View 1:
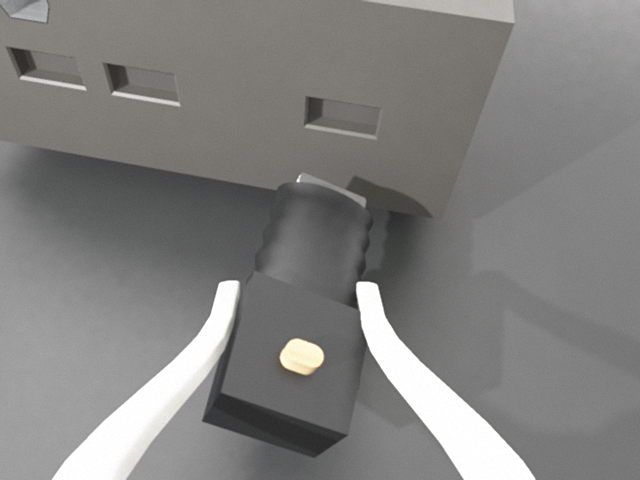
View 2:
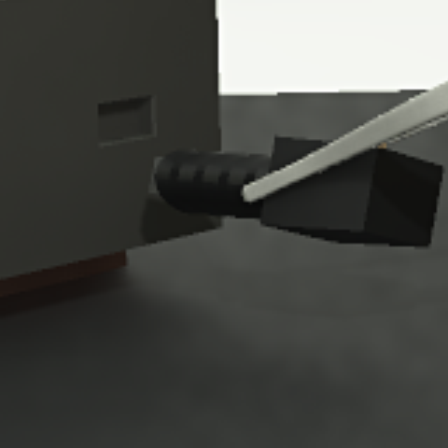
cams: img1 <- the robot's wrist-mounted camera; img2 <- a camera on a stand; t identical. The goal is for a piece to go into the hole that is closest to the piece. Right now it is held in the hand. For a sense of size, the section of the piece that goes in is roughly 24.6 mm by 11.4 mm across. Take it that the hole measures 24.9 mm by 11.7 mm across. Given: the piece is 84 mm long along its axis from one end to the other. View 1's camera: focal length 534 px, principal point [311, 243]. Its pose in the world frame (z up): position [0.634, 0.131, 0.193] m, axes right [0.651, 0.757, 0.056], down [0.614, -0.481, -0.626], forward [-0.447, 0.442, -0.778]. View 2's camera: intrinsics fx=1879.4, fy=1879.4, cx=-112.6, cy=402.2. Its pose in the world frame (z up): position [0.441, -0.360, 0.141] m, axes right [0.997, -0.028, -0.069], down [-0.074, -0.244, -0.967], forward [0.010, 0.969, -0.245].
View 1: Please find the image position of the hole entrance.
[342, 118]
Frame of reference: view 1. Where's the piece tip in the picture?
[328, 194]
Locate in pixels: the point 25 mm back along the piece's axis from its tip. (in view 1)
[315, 249]
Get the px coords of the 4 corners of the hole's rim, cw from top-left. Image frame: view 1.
[308, 98], [380, 110], [374, 137], [306, 125]
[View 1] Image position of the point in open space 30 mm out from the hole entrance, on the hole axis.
[327, 176]
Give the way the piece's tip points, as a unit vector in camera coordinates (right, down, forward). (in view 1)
[0.19, -0.76, 0.62]
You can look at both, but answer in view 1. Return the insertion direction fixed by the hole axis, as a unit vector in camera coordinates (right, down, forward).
[0.19, -0.76, 0.62]
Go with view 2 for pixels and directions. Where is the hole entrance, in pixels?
[127, 120]
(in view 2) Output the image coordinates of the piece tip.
[176, 180]
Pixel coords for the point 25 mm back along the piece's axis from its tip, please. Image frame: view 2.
[238, 185]
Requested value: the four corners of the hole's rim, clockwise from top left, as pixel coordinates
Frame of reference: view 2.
[99, 106], [153, 97], [154, 134], [101, 143]
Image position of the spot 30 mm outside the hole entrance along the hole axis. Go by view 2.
[199, 123]
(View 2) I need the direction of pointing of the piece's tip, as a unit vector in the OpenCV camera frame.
[-0.64, -0.15, 0.75]
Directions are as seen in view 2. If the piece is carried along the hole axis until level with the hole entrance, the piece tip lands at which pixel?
[129, 177]
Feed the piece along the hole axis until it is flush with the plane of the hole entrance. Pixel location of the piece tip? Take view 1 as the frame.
[337, 157]
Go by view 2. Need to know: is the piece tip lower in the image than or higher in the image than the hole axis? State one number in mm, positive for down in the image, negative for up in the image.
18.0
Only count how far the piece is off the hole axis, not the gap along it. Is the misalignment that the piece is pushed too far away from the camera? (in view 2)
Yes
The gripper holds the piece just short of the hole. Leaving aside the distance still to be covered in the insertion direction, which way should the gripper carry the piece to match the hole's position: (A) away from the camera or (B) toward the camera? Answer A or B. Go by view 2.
B
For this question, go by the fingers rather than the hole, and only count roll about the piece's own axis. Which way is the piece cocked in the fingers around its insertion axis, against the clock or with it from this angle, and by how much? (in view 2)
With the clock, 19°
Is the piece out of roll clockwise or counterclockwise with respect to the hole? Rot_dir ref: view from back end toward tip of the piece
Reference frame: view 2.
Clockwise
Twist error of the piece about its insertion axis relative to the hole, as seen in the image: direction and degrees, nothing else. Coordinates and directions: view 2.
clockwise 17°
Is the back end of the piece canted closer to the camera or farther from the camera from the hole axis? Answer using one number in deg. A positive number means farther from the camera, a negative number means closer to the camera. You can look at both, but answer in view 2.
0
